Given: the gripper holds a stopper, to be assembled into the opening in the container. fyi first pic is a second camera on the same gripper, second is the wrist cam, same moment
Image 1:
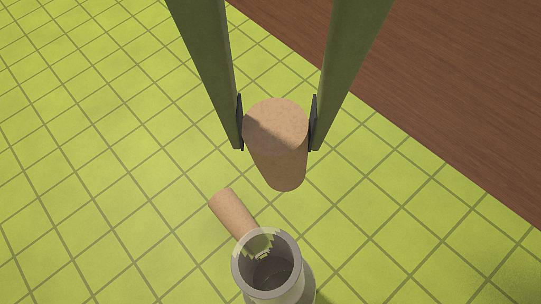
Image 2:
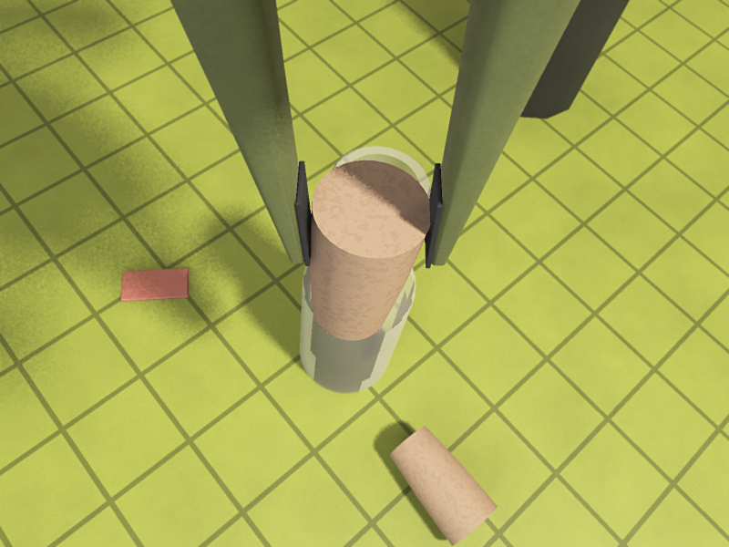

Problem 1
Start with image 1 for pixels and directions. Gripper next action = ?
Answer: Swing the stopper's tail end 3 degrees away from the camera, pivoting on its leading end. Move the stopper 1.84 cm left and 3.72 cm toward the camera. Then push it straight in.
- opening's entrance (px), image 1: (265, 261)
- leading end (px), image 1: (284, 172)
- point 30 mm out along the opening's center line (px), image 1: (256, 242)
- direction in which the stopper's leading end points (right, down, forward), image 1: [0.12, 0.44, 0.89]
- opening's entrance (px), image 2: (380, 186)
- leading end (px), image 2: (350, 305)
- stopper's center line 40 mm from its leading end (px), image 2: (370, 217)
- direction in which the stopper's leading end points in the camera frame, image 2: [-0.12, 0.52, 0.85]
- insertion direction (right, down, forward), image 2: [-0.10, 0.47, 0.88]
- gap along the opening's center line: 0.23 cm
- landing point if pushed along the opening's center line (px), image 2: (349, 309)
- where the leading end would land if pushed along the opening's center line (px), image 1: (285, 174)
